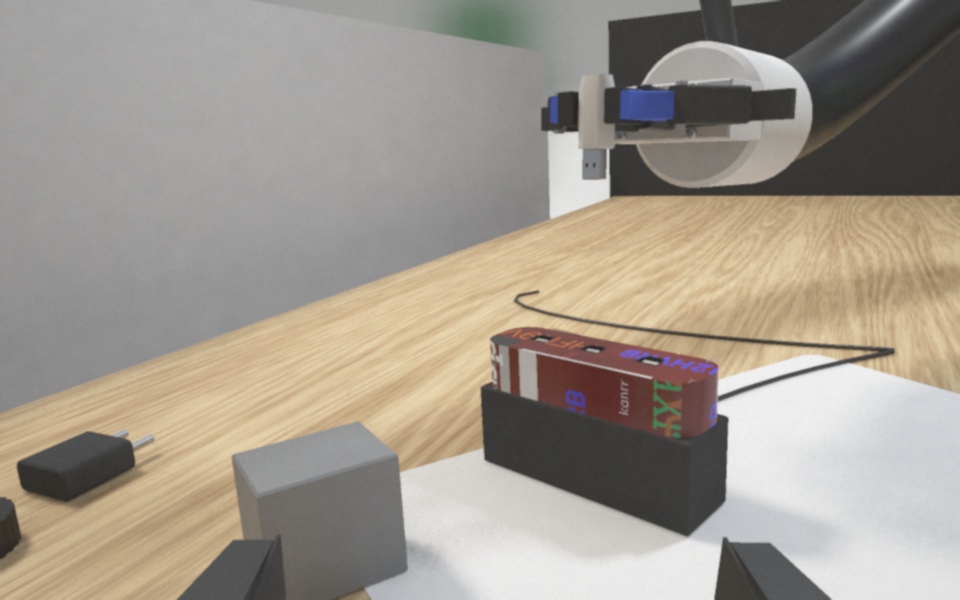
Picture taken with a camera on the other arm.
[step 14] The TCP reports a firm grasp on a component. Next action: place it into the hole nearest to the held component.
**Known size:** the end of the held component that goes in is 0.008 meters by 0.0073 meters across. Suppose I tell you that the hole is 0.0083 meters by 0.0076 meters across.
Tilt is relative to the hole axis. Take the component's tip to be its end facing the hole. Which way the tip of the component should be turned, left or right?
It should be turned to the right.

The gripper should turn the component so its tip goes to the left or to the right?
So the tip goes to the right.

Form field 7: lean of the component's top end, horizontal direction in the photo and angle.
Right, 2°

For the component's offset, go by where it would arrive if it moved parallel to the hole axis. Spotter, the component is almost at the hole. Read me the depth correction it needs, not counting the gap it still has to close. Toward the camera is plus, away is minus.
+2.1 mm

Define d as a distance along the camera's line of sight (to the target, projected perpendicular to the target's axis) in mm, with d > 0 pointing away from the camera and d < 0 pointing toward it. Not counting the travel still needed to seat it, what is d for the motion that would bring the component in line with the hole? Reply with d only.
-2.1

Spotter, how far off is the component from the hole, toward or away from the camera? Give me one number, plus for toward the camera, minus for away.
-2.1 mm

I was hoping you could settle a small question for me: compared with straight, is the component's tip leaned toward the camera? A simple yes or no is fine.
Yes

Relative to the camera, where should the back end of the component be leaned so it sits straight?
Toward the camera

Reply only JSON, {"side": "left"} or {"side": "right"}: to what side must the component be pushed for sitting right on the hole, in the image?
{"side": "left"}

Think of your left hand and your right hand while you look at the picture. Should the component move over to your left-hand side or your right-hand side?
It should move over to the left-hand side.

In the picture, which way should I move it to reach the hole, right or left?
left
